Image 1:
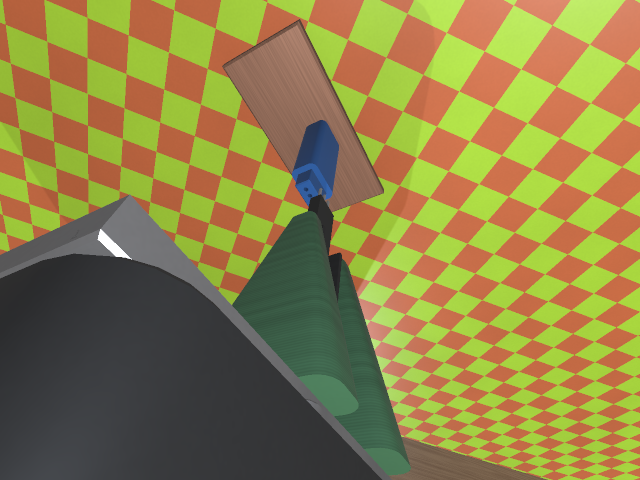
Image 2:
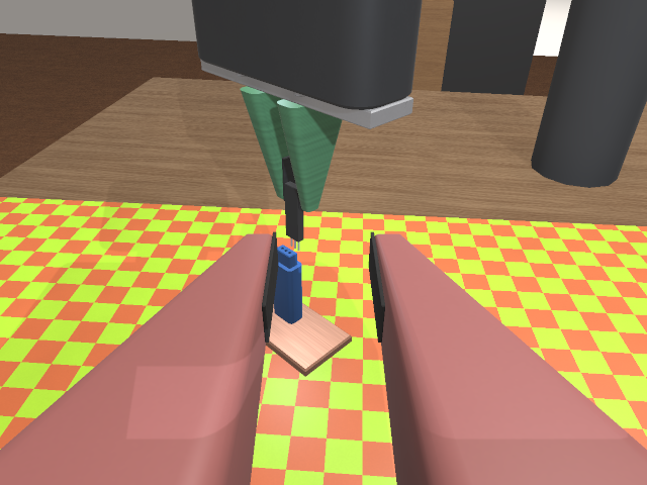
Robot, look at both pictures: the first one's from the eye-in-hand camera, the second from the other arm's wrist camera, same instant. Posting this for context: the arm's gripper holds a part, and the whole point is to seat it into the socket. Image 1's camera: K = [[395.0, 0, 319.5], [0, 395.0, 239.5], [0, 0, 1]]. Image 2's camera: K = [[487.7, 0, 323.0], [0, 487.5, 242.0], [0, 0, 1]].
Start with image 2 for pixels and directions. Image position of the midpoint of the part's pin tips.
[295, 248]
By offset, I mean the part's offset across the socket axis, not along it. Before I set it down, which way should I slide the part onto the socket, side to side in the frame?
Left
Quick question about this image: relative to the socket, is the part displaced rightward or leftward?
It's displaced rightward.
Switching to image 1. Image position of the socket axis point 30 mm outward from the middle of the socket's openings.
[295, 260]
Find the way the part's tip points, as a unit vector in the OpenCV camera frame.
[0.11, -0.64, 0.76]
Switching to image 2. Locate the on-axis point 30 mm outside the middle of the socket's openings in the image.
[283, 194]
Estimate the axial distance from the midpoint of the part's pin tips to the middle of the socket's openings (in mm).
0.2 mm
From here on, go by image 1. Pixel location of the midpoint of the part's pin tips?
[324, 195]
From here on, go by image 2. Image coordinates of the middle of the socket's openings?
[286, 250]
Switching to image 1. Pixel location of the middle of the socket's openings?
[309, 195]
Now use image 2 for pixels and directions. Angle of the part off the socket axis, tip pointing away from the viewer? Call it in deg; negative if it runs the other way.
0
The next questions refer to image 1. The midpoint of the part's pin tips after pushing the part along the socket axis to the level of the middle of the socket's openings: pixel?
[324, 195]
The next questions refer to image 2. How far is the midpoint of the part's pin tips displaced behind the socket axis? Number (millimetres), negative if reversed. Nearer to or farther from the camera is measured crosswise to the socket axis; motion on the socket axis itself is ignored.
1.6
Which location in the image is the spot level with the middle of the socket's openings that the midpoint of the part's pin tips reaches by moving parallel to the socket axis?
[295, 248]
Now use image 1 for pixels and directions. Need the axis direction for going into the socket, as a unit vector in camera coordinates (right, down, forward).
[0.11, -0.64, 0.76]
